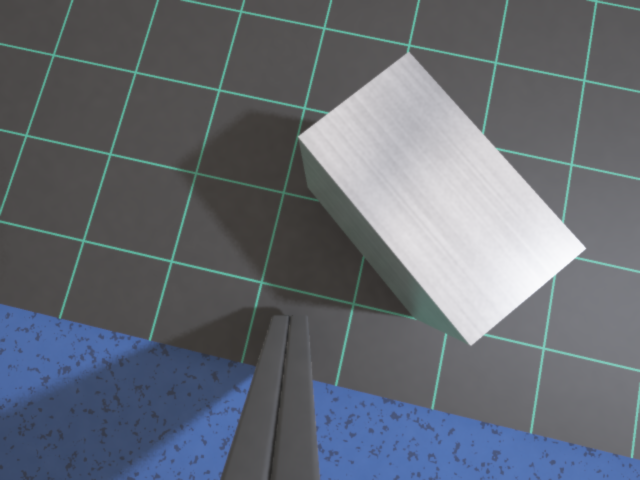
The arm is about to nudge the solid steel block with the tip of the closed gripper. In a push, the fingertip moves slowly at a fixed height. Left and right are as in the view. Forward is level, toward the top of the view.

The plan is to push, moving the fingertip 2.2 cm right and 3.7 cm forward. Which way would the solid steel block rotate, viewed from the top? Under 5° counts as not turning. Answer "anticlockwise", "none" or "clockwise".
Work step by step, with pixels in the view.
The push goes from (291, 328) to (362, 204).
In the view, it goes mostly up.
The center of mass is at (412, 210). Projected to the push's height, it's at (398, 220).
The push's line passes left of the center of mass.
Pushing up, left of the center of mass, turns it clockwise.
Answer: clockwise
